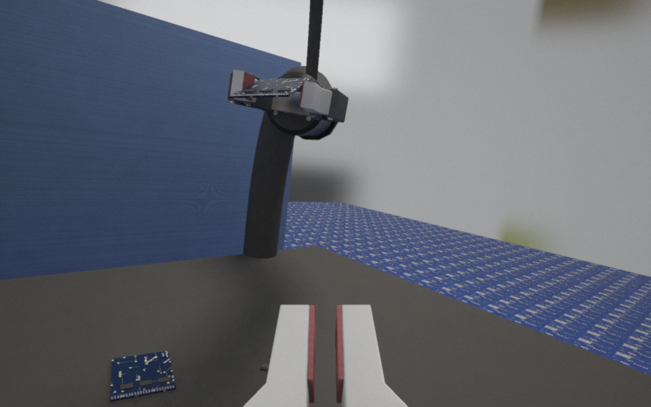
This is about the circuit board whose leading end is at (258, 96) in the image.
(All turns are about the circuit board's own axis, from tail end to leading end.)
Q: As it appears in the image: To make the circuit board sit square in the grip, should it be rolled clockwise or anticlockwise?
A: Clockwise

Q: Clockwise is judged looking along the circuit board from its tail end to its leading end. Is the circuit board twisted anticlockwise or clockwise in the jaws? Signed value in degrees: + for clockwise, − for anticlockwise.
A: 11

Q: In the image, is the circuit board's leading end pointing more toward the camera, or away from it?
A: Toward

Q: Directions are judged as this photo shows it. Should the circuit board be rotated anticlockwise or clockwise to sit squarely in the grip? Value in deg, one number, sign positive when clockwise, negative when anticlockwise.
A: 11
